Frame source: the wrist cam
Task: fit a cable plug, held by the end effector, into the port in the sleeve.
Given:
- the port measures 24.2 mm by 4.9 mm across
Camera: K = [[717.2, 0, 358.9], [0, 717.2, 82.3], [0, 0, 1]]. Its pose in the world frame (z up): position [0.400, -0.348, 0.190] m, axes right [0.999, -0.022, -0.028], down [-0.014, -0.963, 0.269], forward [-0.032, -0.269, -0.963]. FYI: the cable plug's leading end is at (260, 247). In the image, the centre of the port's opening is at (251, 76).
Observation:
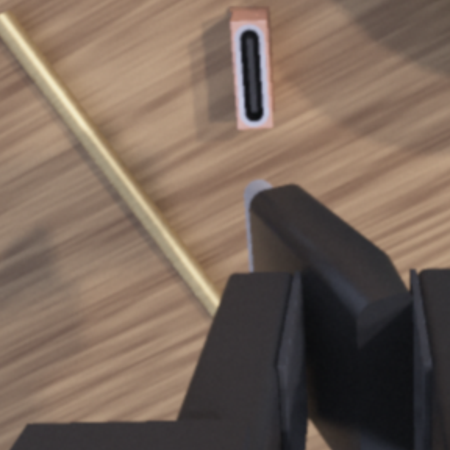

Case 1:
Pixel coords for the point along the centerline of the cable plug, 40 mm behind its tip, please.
(387, 385)

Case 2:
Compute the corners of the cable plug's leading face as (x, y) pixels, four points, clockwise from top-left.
(242, 183), (269, 177), (277, 307), (252, 315)

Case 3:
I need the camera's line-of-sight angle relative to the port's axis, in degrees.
15 degrees

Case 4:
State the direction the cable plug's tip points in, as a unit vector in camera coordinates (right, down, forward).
[-0.48, -0.20, 0.85]

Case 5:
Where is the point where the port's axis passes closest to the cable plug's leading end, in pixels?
(242, 188)

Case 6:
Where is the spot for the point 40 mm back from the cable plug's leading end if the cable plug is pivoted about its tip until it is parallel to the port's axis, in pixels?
(257, 425)

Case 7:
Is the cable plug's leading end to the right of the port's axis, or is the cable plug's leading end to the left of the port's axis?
right

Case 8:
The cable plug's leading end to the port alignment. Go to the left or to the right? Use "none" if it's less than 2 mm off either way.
left

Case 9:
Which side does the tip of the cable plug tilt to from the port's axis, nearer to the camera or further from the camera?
further

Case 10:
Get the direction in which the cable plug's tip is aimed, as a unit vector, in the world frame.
[-0.51, -0.03, -0.86]

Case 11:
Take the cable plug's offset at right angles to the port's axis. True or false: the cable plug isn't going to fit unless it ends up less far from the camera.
True

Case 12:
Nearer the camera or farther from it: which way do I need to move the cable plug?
Nearer the camera.

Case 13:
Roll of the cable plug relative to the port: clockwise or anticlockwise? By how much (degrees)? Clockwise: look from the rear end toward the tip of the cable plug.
0 degrees

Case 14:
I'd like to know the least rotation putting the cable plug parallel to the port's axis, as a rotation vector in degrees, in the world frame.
[2, -22, 0]

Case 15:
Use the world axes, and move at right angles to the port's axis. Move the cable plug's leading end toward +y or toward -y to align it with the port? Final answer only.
+y

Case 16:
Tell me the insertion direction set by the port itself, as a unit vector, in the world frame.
[-0.15, 0.00, -0.99]

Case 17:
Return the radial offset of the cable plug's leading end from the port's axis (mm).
10.7 mm
